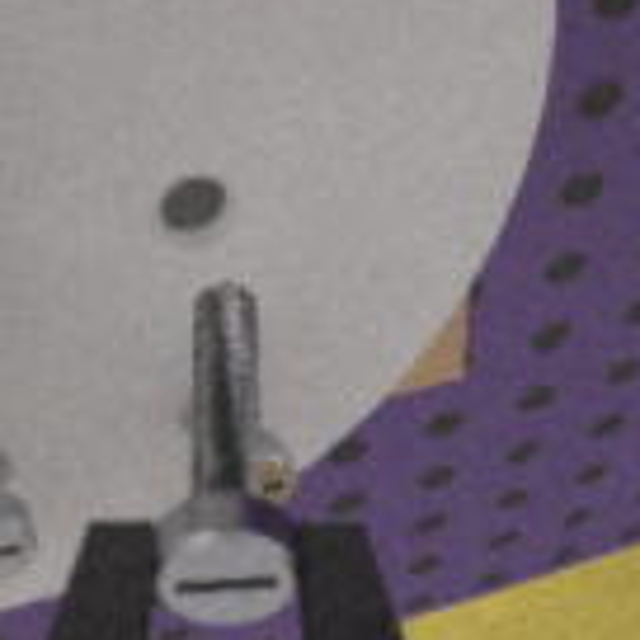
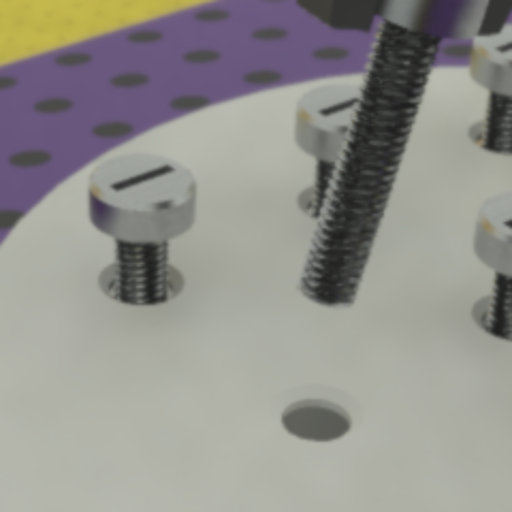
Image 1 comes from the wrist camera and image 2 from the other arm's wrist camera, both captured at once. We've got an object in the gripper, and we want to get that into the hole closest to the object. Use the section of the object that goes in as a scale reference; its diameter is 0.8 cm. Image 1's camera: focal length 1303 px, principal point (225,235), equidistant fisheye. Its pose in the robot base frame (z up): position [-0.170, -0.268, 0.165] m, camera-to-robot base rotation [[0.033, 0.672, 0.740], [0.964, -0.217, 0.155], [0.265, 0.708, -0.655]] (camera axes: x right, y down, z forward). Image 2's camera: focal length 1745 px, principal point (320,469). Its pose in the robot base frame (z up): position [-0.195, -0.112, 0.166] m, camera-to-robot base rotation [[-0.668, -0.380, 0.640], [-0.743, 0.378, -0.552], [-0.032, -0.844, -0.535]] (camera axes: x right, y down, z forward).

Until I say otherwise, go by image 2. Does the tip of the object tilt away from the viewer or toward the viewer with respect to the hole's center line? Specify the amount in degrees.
Toward, 9 degrees

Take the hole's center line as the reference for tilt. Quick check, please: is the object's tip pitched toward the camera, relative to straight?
Yes

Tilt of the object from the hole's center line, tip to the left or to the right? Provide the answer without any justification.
Left

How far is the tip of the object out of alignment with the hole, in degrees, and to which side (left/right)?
12 degrees, left

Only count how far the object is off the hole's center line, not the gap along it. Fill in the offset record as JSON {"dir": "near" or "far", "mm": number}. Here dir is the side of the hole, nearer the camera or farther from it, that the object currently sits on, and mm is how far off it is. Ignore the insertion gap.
{"dir": "far", "mm": 1.4}

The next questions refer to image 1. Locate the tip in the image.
(225,304)

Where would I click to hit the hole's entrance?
(196,212)

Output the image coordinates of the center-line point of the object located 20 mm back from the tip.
(225,419)

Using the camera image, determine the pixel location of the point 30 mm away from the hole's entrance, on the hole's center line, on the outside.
(257,360)

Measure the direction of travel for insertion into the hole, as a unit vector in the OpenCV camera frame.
[-0.26, -0.59, 0.77]

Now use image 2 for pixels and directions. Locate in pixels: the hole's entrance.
(317,412)

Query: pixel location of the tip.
(325,294)

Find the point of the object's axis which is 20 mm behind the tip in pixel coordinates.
(371,151)

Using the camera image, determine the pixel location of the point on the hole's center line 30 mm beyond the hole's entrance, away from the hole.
(335,219)

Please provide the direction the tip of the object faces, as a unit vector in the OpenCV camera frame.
[-0.28, 0.83, 0.49]

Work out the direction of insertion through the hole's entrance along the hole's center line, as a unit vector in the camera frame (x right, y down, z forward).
[-0.08, 0.77, 0.63]

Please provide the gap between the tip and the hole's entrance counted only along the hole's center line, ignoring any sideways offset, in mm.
18.0 mm

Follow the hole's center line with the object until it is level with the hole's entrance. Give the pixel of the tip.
(315,405)

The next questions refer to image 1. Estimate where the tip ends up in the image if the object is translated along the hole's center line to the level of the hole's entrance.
(191,220)

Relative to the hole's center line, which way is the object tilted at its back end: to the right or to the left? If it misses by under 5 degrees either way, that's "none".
Left
